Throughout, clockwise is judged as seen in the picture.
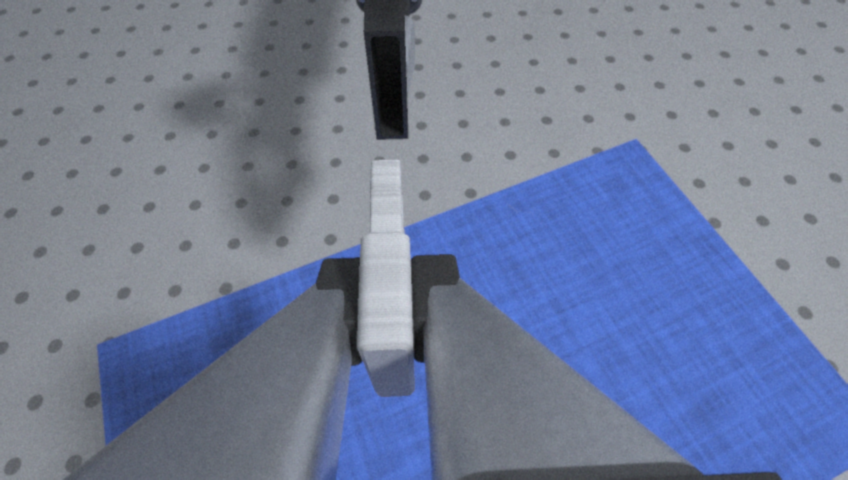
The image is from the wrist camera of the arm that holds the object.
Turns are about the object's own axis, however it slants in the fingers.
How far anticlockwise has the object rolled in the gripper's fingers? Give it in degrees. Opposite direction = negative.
0
